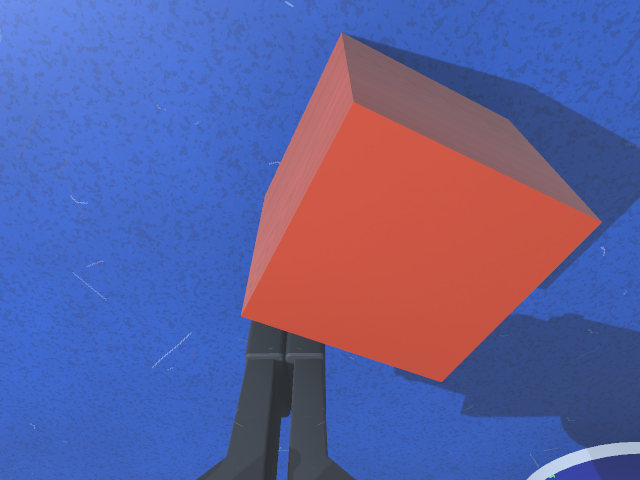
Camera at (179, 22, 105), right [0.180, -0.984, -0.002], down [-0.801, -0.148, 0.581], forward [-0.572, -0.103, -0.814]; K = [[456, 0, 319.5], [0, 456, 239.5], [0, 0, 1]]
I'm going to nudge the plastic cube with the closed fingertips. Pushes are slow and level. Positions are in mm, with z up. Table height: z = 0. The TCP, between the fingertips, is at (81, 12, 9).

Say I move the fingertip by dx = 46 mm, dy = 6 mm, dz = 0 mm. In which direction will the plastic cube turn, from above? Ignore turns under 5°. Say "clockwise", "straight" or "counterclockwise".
clockwise
